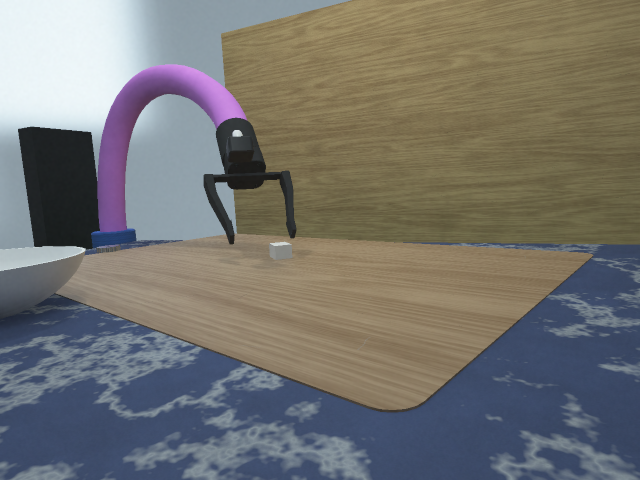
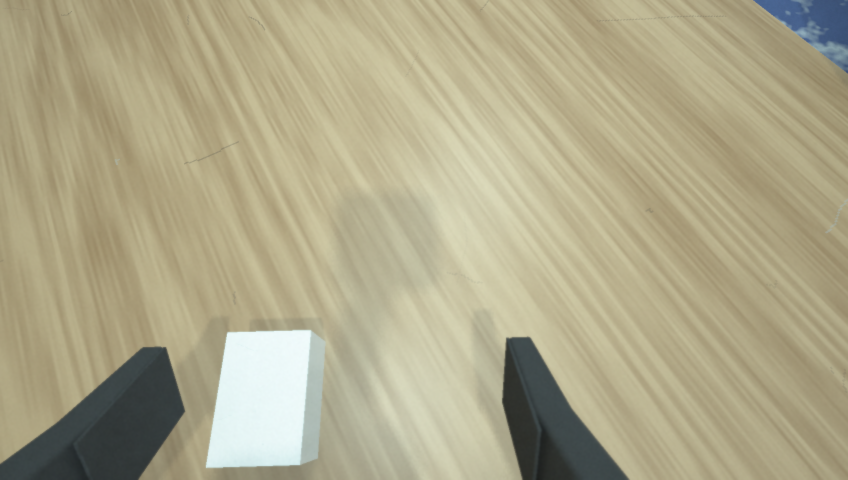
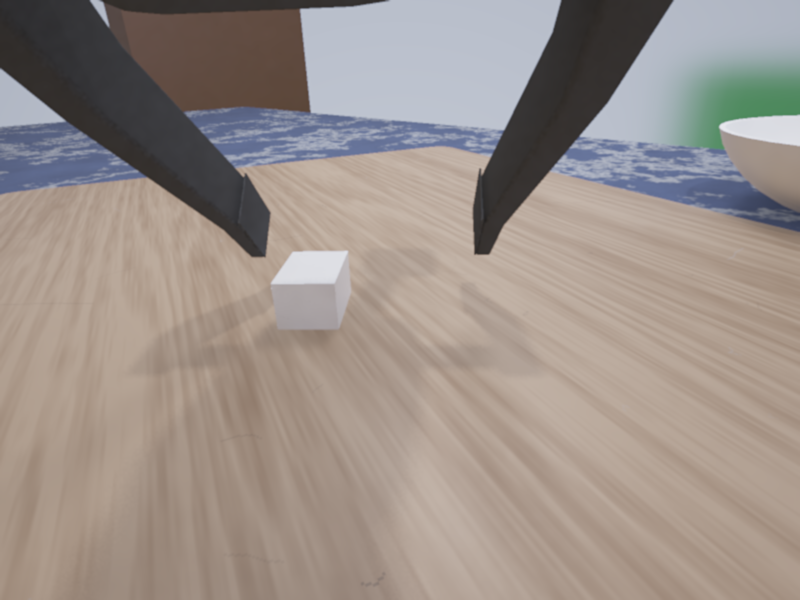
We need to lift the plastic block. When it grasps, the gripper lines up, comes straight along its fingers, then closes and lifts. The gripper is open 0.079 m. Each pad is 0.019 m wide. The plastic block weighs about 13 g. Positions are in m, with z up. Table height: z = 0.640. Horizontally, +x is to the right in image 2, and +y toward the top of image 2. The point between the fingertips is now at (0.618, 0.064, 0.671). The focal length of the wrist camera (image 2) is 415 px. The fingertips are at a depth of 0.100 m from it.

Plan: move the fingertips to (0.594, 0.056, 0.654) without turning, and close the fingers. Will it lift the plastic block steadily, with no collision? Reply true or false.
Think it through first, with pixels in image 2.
Open fingertips: (114, 415) and (407, 407)
Their height above the table: 0.014 m
Way in: clear.
The fingers overlap it by 0.012 m from their tips.
Width at the pads: 0.022 m
Once gripped, the pads press on it head-on.
Weight: about 13 g
Center of mass: (273, 396)
The pads can hold that.
Answer: true

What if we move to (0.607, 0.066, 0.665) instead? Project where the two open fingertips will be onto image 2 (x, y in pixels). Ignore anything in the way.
(149, 373) and (458, 365)

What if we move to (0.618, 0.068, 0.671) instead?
(180, 360) and (502, 352)

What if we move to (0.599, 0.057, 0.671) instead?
(89, 412) and (427, 403)

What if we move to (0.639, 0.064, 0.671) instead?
(266, 379) and (593, 370)

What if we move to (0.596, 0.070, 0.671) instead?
(95, 354) and (415, 345)
